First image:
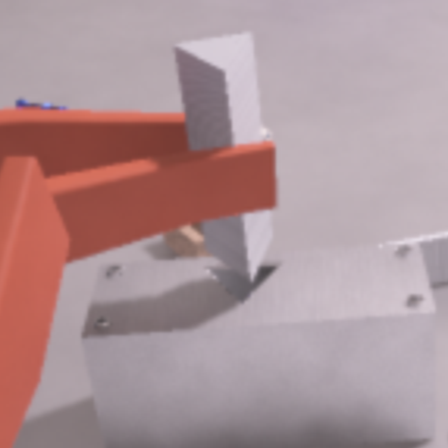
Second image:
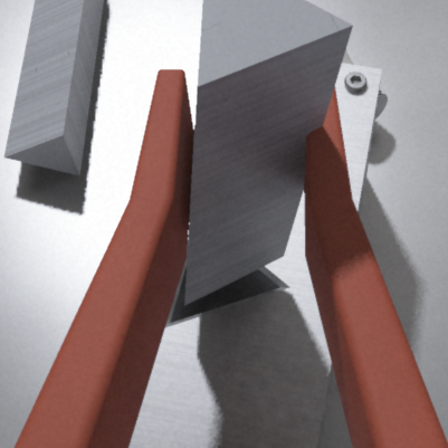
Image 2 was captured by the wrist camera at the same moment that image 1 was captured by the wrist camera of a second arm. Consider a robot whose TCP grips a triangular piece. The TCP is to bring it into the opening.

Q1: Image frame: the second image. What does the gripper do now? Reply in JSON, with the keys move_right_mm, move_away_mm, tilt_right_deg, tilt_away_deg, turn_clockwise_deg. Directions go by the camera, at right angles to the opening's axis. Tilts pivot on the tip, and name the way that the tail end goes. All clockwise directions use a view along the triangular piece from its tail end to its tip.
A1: {"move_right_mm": -1.4, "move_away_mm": -0.3, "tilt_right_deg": -7, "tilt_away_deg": 3, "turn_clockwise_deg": 11}
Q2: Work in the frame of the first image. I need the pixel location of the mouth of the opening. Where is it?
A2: x=243, y=276
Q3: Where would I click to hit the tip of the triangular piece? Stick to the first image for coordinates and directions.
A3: x=243, y=256
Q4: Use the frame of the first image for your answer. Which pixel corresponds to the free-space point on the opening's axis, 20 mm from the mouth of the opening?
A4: x=237, y=222
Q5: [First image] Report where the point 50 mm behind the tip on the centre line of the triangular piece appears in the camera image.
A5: x=225, y=120
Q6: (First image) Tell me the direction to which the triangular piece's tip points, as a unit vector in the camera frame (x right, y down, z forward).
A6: [0.02, 0.79, 0.62]
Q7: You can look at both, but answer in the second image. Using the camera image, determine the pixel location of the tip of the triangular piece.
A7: x=220, y=253
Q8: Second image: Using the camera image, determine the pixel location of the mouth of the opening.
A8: x=216, y=273
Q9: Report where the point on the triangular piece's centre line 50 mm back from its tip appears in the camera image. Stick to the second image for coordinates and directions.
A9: x=239, y=116
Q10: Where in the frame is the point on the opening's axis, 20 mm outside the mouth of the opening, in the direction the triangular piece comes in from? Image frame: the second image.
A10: x=208, y=228
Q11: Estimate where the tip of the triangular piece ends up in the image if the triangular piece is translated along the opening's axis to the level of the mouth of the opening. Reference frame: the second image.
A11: x=223, y=271
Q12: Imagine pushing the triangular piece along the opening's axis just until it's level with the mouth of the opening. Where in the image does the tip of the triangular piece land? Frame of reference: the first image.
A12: x=245, y=278
